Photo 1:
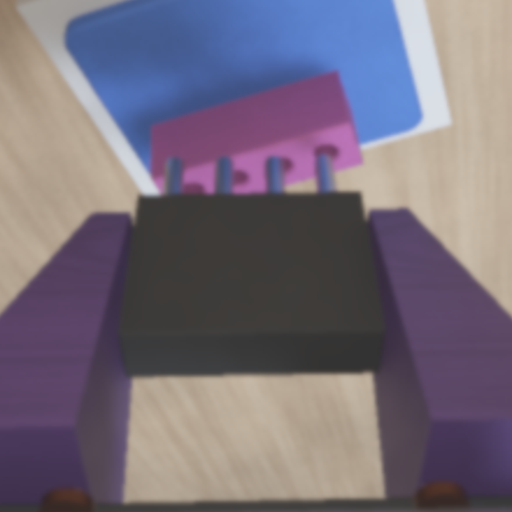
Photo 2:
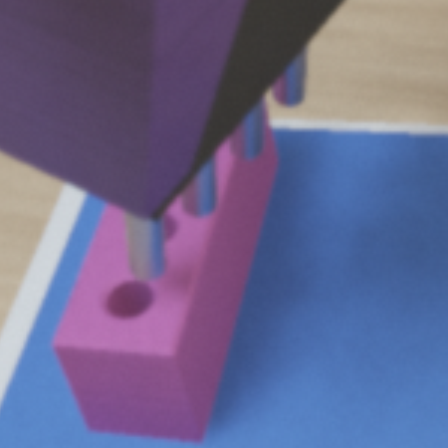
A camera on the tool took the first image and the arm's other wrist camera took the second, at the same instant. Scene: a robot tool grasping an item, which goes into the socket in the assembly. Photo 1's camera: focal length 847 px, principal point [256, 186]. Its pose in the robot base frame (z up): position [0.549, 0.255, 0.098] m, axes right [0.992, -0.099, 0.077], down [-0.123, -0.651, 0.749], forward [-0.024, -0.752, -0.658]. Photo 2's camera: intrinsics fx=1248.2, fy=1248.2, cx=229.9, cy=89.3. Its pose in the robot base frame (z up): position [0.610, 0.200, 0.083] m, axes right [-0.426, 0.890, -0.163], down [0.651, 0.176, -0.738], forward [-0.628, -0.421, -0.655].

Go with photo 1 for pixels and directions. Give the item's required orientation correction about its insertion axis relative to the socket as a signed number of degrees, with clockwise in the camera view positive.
-18°
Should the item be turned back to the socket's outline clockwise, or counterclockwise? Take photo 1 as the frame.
counterclockwise
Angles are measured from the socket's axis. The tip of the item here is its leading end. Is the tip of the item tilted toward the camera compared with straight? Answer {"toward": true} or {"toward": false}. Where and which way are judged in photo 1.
{"toward": false}
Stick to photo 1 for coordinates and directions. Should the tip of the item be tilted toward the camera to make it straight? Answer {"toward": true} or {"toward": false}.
{"toward": true}
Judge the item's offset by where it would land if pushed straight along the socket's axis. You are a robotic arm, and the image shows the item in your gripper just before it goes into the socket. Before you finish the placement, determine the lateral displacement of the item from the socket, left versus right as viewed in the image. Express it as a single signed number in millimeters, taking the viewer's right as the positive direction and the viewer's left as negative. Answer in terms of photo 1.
-1.2 mm
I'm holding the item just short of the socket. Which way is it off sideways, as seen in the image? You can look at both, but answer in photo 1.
Left.
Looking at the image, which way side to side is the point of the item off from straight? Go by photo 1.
Right
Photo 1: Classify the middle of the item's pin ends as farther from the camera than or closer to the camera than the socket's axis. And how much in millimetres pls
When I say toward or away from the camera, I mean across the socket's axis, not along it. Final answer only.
6.1 mm closer
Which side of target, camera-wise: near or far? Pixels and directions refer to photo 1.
Near.
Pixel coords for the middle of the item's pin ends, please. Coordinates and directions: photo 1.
[249, 163]
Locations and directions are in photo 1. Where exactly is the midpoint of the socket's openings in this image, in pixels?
[257, 173]
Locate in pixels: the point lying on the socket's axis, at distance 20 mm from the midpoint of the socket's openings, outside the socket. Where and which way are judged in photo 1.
[268, 269]
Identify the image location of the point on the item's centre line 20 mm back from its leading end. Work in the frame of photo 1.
[250, 249]
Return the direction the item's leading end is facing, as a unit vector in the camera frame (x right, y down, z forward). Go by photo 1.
[-0.02, -0.64, 0.77]
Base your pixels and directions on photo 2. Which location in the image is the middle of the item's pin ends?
[223, 175]
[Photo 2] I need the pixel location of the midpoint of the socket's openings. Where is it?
[165, 192]
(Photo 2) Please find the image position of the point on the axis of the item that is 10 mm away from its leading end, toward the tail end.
[222, 93]
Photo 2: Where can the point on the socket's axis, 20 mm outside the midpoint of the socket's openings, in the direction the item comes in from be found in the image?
[116, 25]
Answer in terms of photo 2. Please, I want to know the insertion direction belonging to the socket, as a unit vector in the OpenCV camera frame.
[0.16, 0.74, 0.65]
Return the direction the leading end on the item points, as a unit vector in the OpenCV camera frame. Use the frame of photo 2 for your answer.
[0.00, 0.73, 0.68]
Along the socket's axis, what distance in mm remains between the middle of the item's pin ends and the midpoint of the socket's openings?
3.1 mm
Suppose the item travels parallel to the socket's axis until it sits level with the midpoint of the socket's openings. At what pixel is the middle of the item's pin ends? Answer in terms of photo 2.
[228, 198]
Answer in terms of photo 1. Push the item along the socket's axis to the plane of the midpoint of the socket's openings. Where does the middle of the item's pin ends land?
[247, 149]
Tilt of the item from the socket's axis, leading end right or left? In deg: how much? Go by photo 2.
9° left
